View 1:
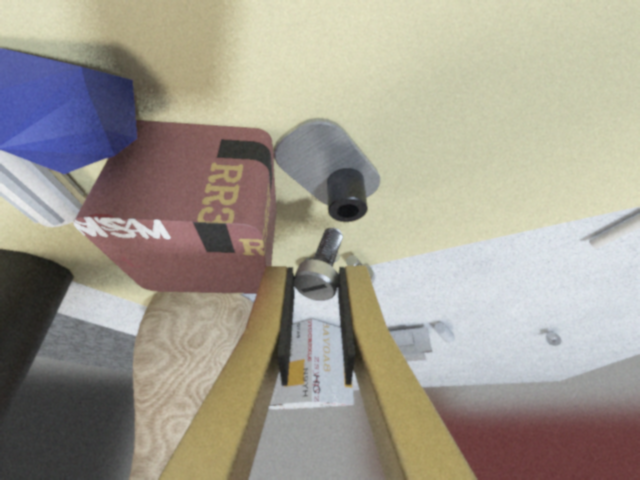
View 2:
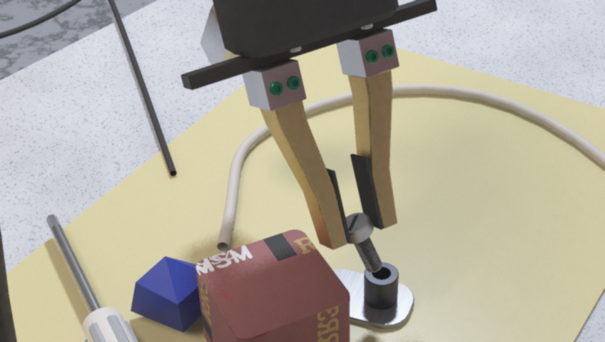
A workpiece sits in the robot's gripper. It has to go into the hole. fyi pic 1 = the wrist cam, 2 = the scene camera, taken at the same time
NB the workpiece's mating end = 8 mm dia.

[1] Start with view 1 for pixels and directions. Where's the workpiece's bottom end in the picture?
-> (333, 234)
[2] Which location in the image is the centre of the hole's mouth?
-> (347, 211)
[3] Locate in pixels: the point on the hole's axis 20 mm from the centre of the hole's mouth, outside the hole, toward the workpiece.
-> (351, 254)
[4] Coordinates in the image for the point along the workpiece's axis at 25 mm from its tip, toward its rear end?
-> (315, 282)
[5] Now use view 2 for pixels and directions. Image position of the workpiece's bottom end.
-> (374, 266)
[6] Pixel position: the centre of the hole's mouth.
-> (381, 273)
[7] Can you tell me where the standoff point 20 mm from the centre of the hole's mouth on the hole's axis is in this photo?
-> (382, 241)
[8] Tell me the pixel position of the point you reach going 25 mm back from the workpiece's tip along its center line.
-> (355, 226)
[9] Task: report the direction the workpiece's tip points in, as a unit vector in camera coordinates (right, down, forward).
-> [0.38, 0.76, 0.52]
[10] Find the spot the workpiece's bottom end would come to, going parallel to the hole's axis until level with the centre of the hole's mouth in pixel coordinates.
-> (374, 281)
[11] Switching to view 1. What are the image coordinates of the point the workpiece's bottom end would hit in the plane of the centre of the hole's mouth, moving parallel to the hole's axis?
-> (332, 215)
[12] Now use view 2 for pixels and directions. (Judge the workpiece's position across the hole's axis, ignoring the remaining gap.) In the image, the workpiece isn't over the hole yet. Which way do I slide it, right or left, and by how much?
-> Right, 3 mm
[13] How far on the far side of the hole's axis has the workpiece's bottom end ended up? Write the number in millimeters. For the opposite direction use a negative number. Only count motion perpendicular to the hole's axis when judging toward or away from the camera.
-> -6
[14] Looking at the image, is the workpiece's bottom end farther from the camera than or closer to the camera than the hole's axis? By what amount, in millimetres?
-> closer, 6 mm
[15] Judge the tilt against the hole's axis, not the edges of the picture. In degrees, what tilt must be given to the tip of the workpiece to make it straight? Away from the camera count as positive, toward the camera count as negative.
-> +2°
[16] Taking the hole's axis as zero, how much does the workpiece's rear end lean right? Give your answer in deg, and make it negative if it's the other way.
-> -21
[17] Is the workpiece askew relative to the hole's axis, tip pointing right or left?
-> right
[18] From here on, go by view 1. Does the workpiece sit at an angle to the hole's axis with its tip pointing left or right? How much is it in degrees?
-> right, 15°
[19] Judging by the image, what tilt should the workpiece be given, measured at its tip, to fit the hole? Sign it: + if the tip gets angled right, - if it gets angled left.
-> -15°
